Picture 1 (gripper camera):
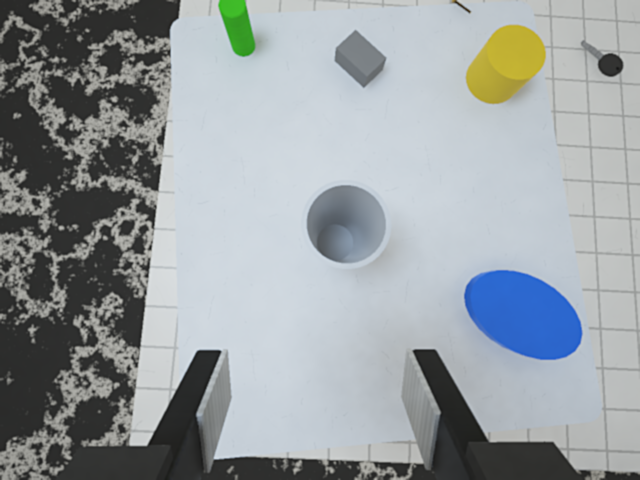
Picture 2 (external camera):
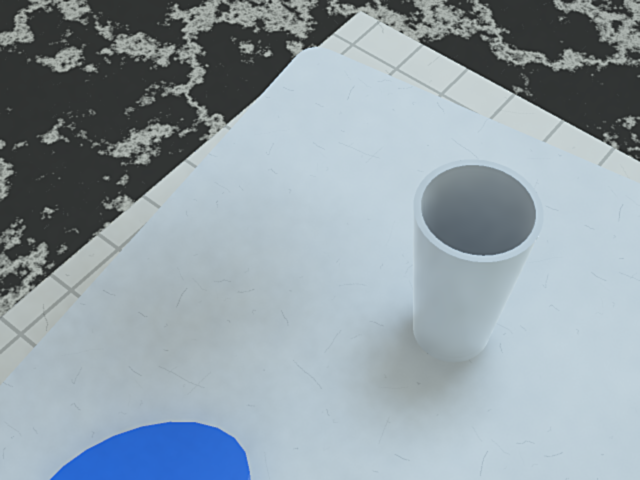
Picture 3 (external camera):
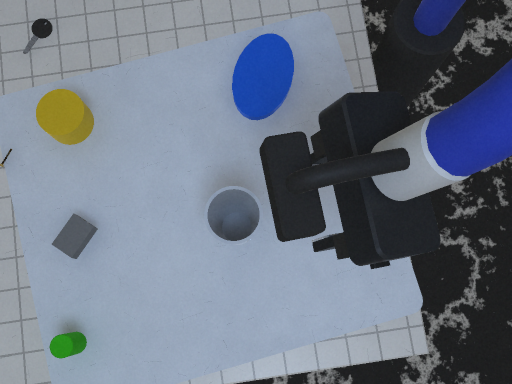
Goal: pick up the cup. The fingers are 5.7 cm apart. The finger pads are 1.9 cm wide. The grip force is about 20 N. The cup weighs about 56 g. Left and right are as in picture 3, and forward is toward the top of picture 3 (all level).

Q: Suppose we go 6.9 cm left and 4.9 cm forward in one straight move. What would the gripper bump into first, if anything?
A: Nothing
